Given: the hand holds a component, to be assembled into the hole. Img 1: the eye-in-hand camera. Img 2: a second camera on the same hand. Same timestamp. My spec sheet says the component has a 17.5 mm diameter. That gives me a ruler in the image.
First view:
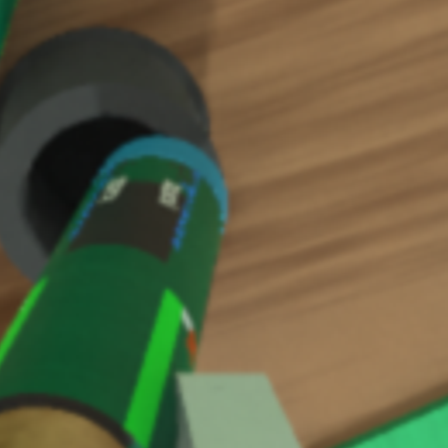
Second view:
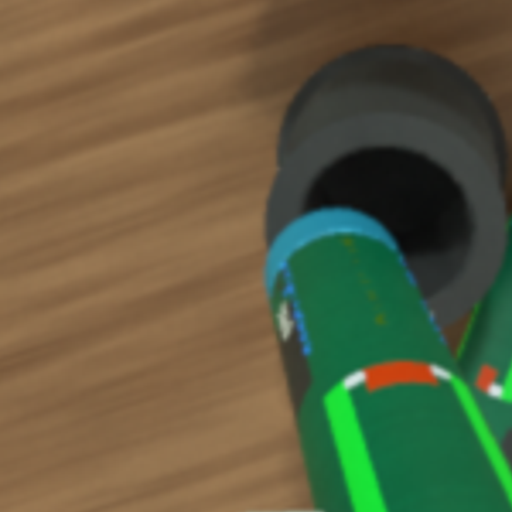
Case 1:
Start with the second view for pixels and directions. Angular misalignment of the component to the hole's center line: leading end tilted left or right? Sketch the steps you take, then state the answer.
Leading end at (332,271)
50 mm back along its center line: (405,472)
If it were straight, that would be at (291,484)
The difference has a component of 111.5 px right
At about 11.09 px/mm, that's 111.5 / 11.09 = 10.1 mm
Its tail end leans asin(10.1 / 50) = 12° that way, so its leading end points left
So: left
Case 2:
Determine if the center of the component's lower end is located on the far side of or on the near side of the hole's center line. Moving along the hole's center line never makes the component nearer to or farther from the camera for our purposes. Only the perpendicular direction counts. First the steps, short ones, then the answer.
The second view: leading end at (332,271), hole at (386,231)
The first view: leading end at (161,199), hole at (107,198)
Let g be the gap along the axis, d the offset away from the second view's camera, and s the offset to the right in the second view
s ≈ -6.3 mm
In the second view it looks 5.7 mm out along the axis: 0.35 g + 0.93 d + 0.05 s = 5.7
In the first view it looks 1.0 mm out along the axis: 0.31 g - 0.91 d - 0.28 s = 1.0
Solving: g = 7.8 mm, d = 3.5 mm
So: far side
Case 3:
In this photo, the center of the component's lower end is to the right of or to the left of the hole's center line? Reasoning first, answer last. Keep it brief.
Leading end at (332,271), hole at (386,231)
Gap along the axis ≈ 7.8 mm
Pushed straight in, it lands at (336,248)
Its miss has a component of 46.8 px left
Scale that way ≈ 7.47 px/mm
Offset = 46.8 / 7.47 = 6.3 mm
So: left
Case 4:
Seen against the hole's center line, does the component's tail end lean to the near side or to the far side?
near side
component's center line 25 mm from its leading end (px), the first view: (134,269)
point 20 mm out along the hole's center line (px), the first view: (114,249)
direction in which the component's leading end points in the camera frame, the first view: [0.17, -0.31, 0.93]
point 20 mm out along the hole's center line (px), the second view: (381,291)
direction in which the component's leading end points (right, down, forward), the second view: [-0.24, -0.41, 0.88]
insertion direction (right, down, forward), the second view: [-0.03, -0.43, 0.90]
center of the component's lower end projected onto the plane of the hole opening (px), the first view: (156,181)
